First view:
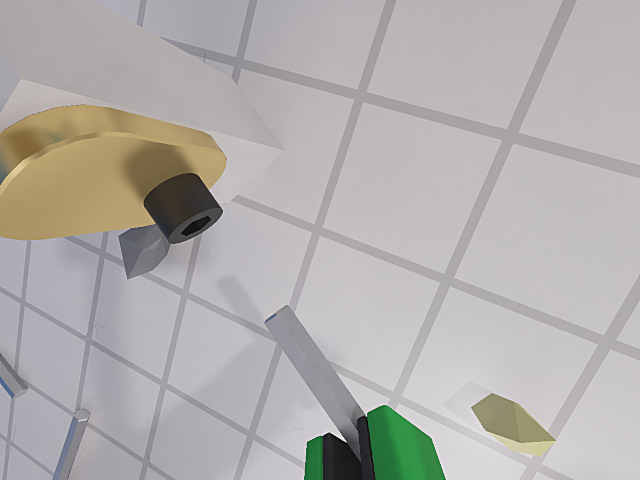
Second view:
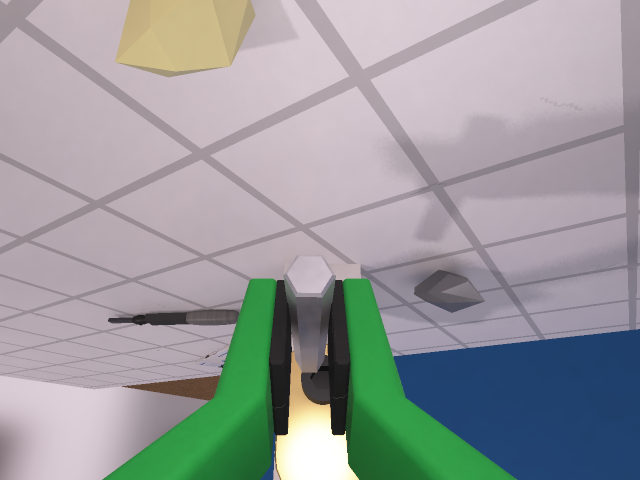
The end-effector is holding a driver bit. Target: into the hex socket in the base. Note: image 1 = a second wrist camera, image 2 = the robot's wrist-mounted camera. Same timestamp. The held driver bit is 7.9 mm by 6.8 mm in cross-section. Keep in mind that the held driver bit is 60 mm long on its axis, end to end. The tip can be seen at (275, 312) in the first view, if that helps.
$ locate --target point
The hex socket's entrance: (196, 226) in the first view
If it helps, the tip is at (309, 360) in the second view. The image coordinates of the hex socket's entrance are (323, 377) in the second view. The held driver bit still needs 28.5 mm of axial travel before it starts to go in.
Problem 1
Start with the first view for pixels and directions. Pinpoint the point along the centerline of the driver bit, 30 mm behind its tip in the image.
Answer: (351, 420)
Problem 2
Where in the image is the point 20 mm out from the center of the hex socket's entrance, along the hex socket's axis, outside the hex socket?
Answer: (242, 292)
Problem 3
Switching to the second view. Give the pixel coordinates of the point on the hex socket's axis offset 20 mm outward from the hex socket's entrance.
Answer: (325, 365)
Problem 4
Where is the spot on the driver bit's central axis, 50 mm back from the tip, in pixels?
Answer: (309, 298)
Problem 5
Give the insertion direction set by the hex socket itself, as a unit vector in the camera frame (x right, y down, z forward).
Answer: [0.00, 0.47, 0.89]
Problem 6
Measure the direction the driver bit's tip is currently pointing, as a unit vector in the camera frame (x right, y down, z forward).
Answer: [0.00, 0.47, 0.88]
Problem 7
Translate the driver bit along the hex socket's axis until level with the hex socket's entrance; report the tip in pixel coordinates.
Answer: (309, 377)
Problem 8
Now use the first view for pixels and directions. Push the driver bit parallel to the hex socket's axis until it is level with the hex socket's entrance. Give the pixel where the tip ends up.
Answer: (207, 215)
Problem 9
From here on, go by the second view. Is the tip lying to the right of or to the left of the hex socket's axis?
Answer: Left
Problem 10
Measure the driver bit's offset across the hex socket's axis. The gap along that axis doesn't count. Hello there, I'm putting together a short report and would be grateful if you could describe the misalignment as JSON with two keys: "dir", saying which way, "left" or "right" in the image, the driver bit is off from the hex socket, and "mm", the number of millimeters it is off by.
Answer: {"dir": "left", "mm": 4.5}
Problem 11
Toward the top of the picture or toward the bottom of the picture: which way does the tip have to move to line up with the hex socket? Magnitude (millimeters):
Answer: Up, 0.2 mm
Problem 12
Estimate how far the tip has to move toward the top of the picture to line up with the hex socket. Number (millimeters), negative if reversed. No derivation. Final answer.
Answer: 0.2
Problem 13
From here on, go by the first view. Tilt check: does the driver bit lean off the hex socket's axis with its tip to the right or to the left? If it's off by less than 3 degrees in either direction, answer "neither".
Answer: neither
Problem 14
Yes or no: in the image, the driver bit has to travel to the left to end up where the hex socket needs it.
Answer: Yes
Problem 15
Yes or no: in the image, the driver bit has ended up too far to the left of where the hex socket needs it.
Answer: No
